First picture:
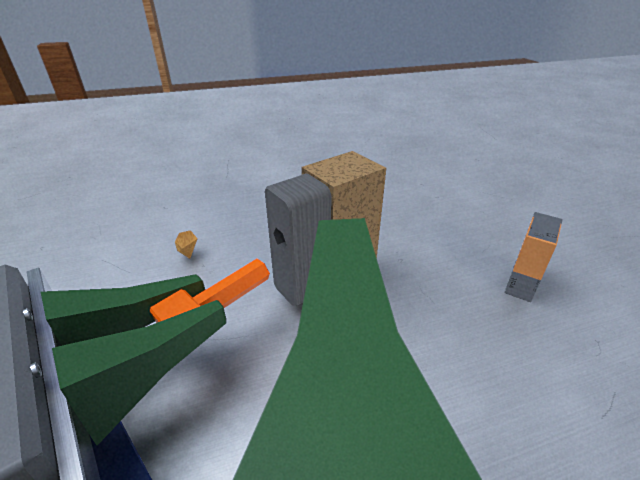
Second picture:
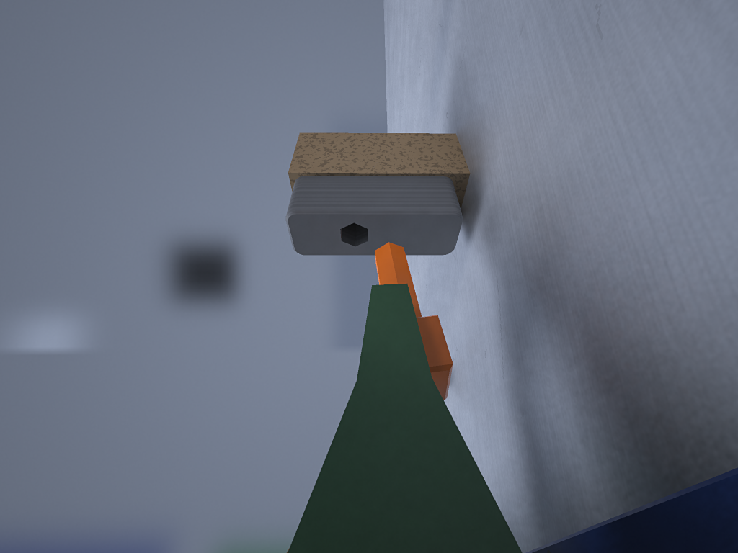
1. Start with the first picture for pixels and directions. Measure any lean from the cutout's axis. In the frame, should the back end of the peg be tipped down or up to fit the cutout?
up
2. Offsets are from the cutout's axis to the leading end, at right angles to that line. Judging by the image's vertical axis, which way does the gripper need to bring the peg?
Up
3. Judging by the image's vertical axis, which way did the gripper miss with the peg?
Down
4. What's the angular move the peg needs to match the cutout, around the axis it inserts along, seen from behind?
4 degrees clockwise
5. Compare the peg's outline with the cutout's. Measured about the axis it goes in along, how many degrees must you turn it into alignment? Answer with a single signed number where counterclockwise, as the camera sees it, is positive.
-4 degrees
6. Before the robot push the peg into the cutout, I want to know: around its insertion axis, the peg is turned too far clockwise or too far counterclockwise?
Too far counterclockwise
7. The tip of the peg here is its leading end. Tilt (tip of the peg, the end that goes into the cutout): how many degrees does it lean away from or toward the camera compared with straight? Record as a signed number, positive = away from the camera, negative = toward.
2°
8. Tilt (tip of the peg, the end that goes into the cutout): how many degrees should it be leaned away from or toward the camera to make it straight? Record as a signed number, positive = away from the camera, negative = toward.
-2°
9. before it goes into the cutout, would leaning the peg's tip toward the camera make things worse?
no
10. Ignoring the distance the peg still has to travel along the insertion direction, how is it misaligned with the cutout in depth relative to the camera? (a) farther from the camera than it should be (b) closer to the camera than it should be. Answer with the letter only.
a
